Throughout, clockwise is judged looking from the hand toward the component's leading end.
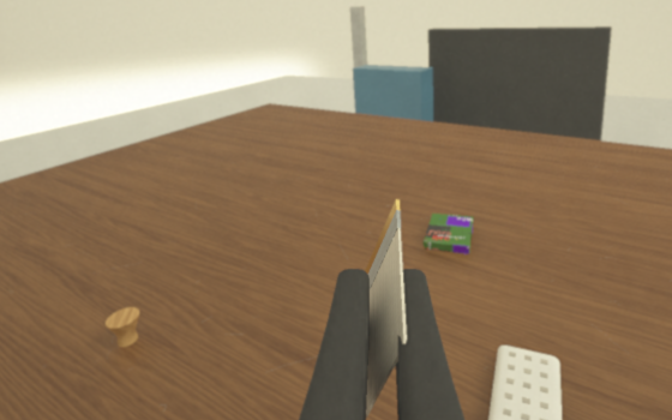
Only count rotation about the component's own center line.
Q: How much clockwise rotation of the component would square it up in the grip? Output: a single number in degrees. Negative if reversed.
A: -19
